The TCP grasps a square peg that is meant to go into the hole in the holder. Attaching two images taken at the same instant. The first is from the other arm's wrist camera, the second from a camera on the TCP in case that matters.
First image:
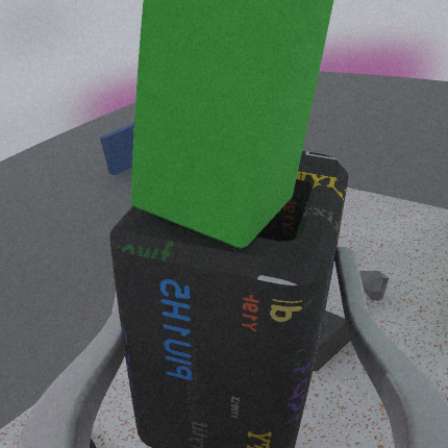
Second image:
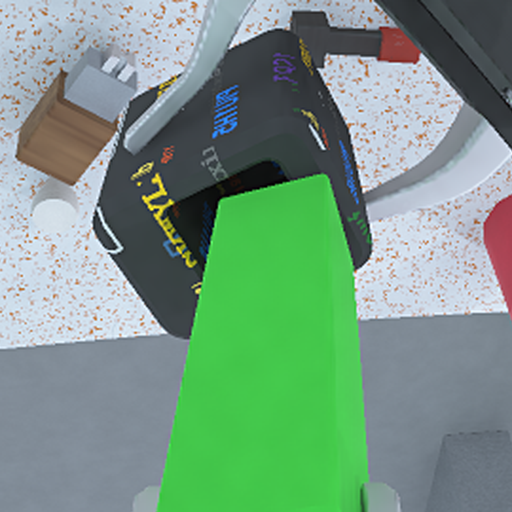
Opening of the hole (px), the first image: (240, 194)
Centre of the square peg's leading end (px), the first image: (214, 202)
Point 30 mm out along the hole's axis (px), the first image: (249, 27)
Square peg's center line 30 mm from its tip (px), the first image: (239, 25)
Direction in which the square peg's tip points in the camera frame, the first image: [-0.14, 0.80, 0.59]
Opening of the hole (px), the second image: (246, 233)
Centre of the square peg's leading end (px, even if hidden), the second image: (287, 233)
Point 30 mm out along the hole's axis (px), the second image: (246, 324)
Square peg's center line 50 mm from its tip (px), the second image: (279, 381)
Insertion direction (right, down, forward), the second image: [-0.01, -0.70, 0.72]
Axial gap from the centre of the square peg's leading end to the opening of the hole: 2 mm
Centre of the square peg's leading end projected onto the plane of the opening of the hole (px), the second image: (287, 229)
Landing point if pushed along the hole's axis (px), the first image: (214, 210)
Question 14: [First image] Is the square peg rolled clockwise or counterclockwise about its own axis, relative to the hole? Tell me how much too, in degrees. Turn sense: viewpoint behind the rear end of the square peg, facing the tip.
Clockwise, 11°
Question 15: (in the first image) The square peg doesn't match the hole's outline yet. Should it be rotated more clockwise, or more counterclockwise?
It should be rotated more counterclockwise.
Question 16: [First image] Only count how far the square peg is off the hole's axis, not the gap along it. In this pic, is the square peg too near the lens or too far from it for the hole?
Too near
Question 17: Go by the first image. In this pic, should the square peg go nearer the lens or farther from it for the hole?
Farther
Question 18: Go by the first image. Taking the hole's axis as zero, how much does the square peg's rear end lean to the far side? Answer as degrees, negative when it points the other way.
-1
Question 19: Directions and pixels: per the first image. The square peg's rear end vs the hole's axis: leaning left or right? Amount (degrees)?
Right, 6°
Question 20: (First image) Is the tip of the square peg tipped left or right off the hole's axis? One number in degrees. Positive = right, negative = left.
-6
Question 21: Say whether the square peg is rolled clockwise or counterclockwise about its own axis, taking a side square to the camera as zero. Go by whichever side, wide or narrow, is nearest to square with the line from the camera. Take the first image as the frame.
Clockwise
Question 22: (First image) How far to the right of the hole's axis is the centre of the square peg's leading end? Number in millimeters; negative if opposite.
-4
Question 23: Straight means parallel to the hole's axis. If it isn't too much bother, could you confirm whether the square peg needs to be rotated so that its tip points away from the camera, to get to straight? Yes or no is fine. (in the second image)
No
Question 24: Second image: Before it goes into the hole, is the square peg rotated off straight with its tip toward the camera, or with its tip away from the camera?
It's rotated with its tip away from the camera.
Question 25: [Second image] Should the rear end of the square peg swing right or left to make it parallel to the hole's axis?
Right
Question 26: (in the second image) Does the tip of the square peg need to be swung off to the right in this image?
No.
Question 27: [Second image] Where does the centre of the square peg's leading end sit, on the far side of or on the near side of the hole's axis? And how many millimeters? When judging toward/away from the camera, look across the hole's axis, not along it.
Near side, 1 mm
